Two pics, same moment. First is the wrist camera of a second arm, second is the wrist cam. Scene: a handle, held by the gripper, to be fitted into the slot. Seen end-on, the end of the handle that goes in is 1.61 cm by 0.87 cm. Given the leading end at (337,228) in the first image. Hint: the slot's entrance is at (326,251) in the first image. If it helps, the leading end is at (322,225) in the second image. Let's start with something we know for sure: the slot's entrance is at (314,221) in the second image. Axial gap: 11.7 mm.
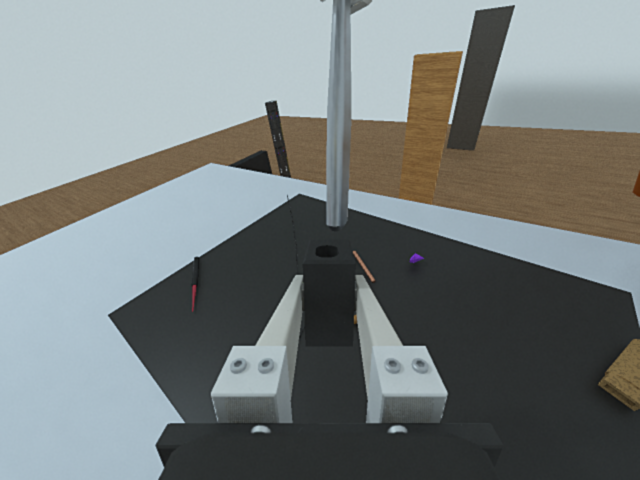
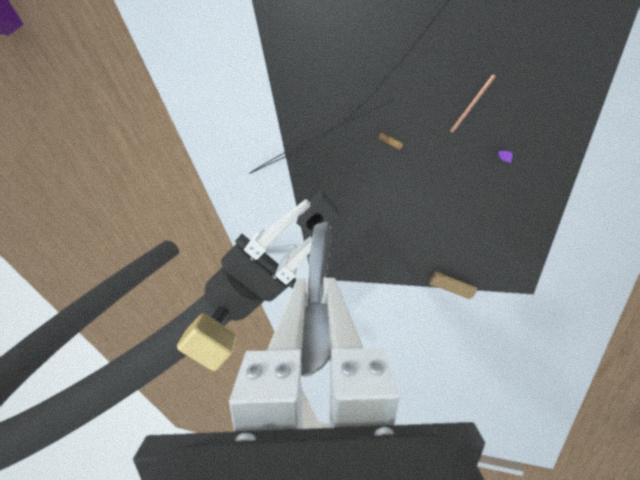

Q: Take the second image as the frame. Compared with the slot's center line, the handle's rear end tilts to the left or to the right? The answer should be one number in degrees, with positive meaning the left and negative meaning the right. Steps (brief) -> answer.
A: Leading end at (322,225)
50 mm back along its center line: (320,249)
If it were straight, that would be at (324,245)
The difference has a component of 4.2 px to the left
At about 1.28 px/mm, that's 4.2 / 1.28 = 3.3 mm
Its rear end leans asin(3.3 / 50) = 4° that way, so its leading end points to the right
Answer: 4
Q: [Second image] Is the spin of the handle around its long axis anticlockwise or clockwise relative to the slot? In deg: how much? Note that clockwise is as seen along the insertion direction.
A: 26 degrees clockwise
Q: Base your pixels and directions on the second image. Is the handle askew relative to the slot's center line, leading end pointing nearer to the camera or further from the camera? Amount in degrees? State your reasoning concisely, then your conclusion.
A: Leading end at (322,225)
50 mm back along its center line: (320,249)
If it were straight, that would be at (324,245)
The difference has a component of 4.2 px further from the camera
At about 1.18 px/mm, that's 4.2 / 1.18 = 3.6 mm
Its rear end leans asin(3.6 / 50) = 4° that way, so its leading end points nearer to the camera
Answer: 4 degrees nearer
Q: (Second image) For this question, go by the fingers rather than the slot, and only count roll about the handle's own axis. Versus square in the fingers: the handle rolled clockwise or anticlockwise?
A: Anticlockwise
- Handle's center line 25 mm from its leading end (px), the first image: (338,183)
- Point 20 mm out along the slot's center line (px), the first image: (326,215)
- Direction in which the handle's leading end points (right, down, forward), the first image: [-0.01, 0.92, 0.39]
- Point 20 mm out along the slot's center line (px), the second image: (314,227)
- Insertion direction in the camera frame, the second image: [-0.05, -0.35, 0.94]
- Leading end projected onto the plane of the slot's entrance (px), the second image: (322,222)
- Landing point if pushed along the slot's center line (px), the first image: (336,248)
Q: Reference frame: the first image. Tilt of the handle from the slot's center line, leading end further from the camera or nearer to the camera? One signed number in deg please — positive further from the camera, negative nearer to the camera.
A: 6
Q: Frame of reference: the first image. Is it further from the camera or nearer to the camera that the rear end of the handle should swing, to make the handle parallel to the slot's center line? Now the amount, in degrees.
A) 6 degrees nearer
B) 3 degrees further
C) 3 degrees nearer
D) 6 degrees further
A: D
